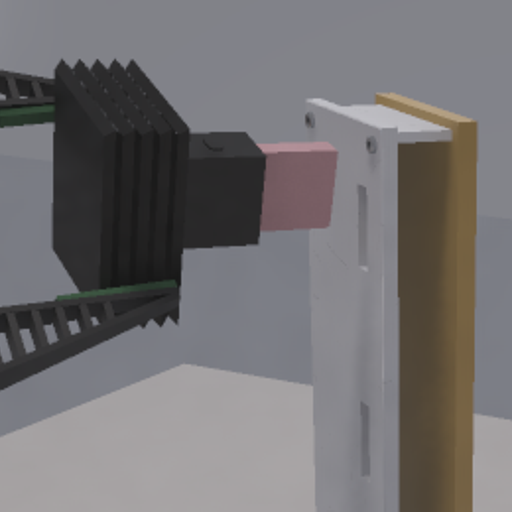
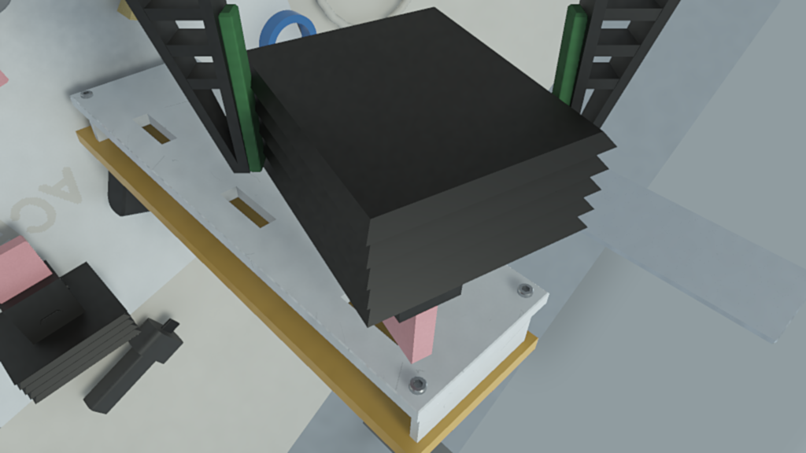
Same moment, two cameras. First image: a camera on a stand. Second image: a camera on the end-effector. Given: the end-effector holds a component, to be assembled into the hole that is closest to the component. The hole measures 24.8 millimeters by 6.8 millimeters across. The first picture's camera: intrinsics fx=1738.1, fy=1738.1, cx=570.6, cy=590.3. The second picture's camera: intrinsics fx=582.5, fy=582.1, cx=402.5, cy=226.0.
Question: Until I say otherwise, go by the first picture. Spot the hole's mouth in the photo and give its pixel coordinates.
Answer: (362, 228)
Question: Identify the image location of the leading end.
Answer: (330, 185)
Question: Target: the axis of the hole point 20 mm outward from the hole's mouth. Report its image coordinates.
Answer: (298, 232)
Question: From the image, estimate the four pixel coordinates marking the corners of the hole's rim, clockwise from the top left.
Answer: (357, 183), (366, 187), (367, 271), (358, 267)
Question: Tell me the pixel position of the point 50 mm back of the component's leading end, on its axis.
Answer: (160, 192)
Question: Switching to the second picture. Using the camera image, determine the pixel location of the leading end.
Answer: (398, 327)
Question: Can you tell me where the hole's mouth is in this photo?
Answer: (376, 314)
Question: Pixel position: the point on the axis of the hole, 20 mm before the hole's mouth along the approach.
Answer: (377, 268)
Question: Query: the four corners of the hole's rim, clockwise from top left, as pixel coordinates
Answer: (340, 296), (357, 285), (414, 332), (397, 345)
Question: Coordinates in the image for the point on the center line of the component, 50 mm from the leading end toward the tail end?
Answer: (405, 186)
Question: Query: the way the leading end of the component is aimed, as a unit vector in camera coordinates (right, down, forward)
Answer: [-0.03, 0.71, 0.71]
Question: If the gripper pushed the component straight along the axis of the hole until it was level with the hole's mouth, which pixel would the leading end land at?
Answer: (396, 353)
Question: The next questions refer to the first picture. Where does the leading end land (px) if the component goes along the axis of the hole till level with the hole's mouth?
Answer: (369, 182)
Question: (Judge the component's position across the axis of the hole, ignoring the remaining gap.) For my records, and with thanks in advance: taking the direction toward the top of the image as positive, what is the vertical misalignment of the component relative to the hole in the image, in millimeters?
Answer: +12.7 mm
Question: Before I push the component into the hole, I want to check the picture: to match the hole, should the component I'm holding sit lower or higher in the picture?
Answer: lower
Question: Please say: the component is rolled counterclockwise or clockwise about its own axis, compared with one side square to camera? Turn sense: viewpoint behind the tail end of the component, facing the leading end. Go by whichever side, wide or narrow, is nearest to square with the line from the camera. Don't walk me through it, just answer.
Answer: Clockwise
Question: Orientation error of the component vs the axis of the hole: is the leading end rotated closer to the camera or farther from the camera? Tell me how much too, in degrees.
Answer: Farther, 2°
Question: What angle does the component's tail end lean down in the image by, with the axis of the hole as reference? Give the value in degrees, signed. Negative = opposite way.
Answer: -1
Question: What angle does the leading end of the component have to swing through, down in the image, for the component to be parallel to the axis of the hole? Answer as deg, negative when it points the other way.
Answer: -1
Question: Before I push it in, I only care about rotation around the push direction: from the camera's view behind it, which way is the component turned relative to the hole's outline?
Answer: Clockwise
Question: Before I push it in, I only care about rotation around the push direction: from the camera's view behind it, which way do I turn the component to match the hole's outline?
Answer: Counterclockwise
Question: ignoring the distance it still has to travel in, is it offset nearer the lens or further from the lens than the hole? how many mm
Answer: nearer the lens, 8.4 mm
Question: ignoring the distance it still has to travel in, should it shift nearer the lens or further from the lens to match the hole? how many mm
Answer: further from the lens, 8.4 mm
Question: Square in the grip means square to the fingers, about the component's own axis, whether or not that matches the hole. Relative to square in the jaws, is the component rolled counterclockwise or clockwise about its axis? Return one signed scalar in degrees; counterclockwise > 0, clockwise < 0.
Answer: +30
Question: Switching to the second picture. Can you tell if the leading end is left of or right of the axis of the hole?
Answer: Right
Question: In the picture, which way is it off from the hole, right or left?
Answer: right
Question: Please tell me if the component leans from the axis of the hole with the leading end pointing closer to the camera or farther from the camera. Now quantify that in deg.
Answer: Farther, 2°
